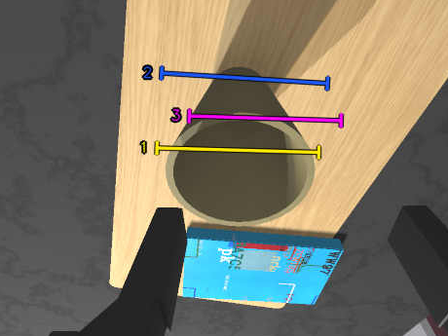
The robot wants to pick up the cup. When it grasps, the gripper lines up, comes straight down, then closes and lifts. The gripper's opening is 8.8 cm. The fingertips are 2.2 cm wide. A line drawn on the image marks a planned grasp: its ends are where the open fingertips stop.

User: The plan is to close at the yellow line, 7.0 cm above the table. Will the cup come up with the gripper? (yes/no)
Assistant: yes
